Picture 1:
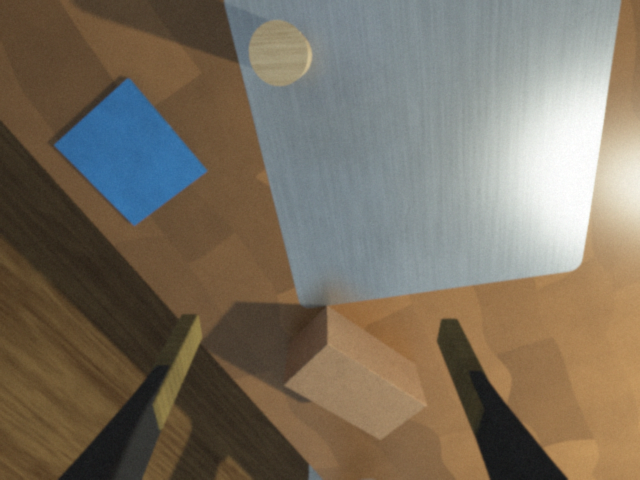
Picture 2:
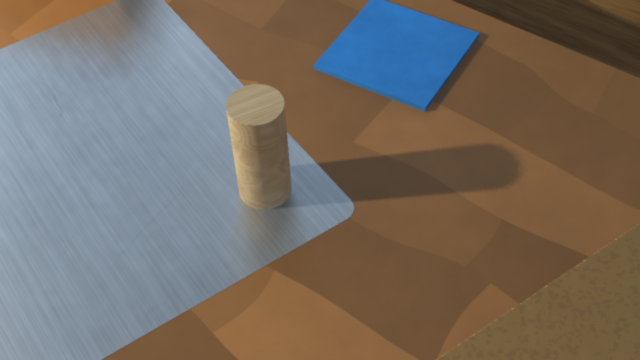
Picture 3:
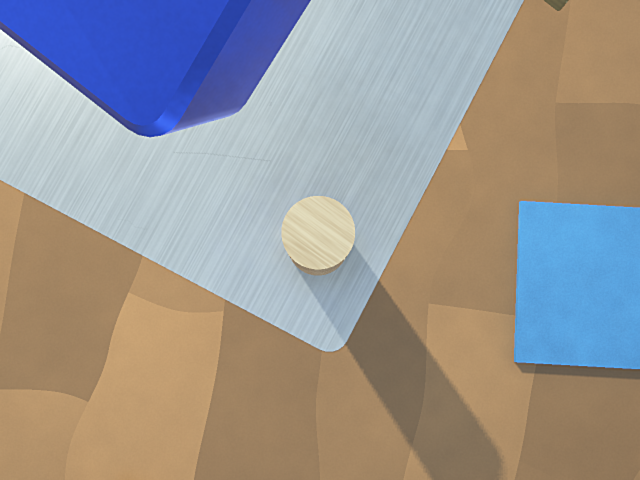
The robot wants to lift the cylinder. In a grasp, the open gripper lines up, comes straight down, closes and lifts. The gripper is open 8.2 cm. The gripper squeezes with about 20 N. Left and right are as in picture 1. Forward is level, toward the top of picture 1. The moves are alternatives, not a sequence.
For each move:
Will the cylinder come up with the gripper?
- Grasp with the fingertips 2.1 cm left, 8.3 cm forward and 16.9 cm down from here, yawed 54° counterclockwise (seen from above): Yes.
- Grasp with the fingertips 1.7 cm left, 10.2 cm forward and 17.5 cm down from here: No.
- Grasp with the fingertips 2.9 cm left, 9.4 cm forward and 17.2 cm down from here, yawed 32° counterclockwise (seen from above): Yes.
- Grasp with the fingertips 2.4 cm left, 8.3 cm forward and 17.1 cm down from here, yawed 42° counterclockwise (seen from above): Yes.
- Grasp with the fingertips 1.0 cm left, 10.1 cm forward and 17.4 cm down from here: No.
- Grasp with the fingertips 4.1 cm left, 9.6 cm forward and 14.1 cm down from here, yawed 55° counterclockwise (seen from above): No.
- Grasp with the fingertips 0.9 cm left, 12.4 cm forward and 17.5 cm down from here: No.
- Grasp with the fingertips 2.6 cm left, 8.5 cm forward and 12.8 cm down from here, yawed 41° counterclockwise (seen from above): No.
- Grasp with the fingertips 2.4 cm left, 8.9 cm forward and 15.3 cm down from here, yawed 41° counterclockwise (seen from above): Yes.
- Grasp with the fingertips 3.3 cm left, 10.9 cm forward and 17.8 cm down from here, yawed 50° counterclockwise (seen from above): No.
